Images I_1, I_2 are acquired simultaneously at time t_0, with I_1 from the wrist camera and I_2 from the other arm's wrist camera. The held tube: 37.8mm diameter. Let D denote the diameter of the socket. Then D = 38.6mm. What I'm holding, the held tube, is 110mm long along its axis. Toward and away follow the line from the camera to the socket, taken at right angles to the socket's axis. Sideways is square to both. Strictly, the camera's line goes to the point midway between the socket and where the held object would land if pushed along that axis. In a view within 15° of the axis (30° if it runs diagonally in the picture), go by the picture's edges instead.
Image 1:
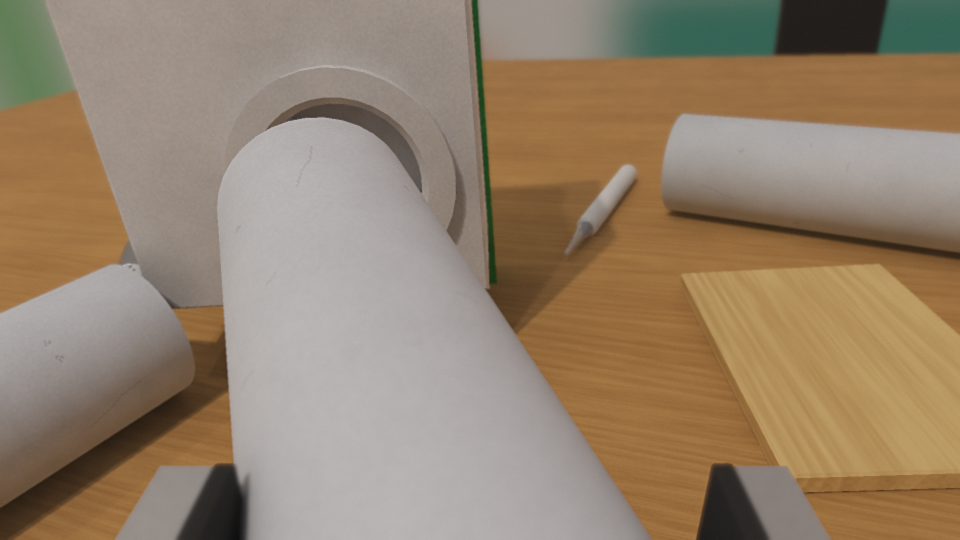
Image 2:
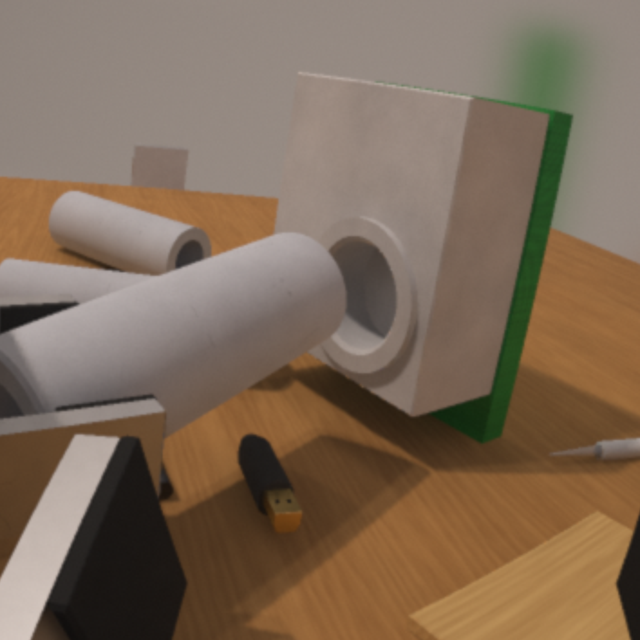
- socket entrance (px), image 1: (341, 186)
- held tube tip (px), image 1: (318, 210)
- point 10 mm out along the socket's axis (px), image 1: (333, 201)
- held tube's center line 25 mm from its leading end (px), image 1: (340, 272)
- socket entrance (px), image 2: (354, 295)
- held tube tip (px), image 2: (296, 289)
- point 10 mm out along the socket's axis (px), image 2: (332, 297)
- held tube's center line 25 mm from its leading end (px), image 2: (248, 312)
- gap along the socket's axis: 27.3 mm
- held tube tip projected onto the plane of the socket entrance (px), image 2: (359, 283)
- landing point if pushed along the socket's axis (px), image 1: (343, 166)
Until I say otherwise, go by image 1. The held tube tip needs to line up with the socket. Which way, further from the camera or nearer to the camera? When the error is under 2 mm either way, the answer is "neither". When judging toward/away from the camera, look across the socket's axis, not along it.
further
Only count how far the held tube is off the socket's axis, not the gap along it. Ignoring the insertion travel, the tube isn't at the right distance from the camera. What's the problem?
It's too close to the camera.
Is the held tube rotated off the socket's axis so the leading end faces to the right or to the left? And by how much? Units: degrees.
19° left
